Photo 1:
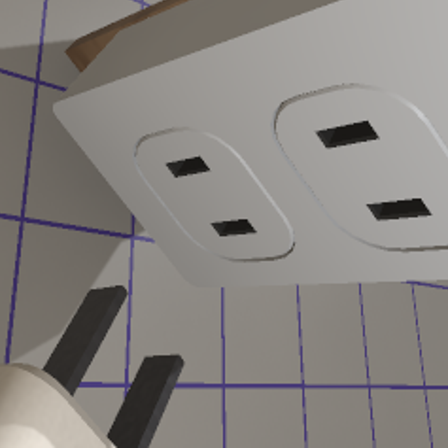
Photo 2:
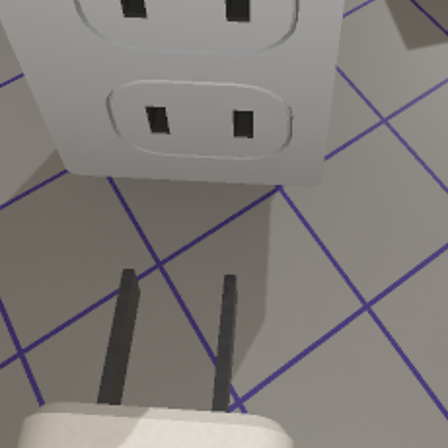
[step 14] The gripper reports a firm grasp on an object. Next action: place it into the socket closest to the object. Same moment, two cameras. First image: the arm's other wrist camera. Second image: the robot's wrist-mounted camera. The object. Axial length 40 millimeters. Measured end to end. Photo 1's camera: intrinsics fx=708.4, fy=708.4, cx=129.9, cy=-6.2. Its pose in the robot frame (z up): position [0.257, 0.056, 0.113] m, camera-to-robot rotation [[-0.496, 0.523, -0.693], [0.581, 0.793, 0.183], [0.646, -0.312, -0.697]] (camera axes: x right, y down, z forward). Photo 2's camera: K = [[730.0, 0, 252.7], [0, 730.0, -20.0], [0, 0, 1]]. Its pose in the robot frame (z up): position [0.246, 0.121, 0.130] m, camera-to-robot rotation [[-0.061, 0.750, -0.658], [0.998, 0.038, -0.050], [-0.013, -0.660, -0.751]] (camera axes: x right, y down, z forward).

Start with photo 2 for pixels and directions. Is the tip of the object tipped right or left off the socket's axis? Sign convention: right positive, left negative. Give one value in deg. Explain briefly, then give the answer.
Tip at (181, 281)
10 mm back along its center line: (170, 364)
If it were straight, that would be at (171, 367)
The difference has a component of 1.1 px left
At about 8.48 px/mm, that's 1.1 / 8.48 = 0.1 mm
Its back end leans asin(0.1 / 10) = 1° that way, so its tip points right
Final answer: 1

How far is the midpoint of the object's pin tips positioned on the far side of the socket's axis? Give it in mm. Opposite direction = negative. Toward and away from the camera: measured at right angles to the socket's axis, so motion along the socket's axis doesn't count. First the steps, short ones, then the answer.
Photo 2: tip at (181, 281), socket at (200, 122)
Photo 1: tip at (138, 323), socket at (210, 197)
Let g be the gap along the axis, d the offset away from photo 2's camera, and s the offset to the right in photo 2
s ≈ 0.1 mm
In photo 2 it looks 20.0 mm out along the axis: 0.87 g + 0.5 d = 20.0
In photo 1 it looks 0.0 mm across the axis (right is positive): -0.66 d + 0.75 s = 0.0
Solving: g = 22.9 mm, d = 0.1 mm
Final answer: 0.1

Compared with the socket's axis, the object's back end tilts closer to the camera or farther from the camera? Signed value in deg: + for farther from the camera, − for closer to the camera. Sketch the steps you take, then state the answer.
If it were straight, the object would be seen about 72° from end-on
It's seen about 66° from end-on
Its back end leans 72 - 66 = 6° closer to the camera, so its tip points farther from the camera
Final answer: -6

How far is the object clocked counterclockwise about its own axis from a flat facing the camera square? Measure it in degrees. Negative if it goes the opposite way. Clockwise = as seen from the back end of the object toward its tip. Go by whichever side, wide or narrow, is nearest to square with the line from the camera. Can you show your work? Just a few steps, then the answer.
Across its tip, its midline runs from (126, 278) to (237, 284)
Square to the camera, that would run from (126, 274) to (236, 287)
So it's rolled about 8° counterclockwise
Final answer: 8

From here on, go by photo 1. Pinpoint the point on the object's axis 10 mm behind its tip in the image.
(103, 392)

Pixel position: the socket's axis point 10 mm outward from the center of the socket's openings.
(181, 247)

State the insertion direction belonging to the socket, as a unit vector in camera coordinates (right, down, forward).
[0.50, -0.52, 0.69]

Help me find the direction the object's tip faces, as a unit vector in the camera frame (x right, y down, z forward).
[0.43, -0.49, 0.75]

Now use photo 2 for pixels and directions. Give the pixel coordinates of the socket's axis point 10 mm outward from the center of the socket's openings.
(192, 185)

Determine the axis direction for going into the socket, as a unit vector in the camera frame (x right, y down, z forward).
[0.06, -0.75, 0.66]

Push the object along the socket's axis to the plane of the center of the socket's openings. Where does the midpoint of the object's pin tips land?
(201, 122)

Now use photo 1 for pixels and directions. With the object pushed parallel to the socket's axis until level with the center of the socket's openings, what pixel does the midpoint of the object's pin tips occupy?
(210, 198)

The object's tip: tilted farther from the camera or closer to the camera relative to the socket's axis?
farther
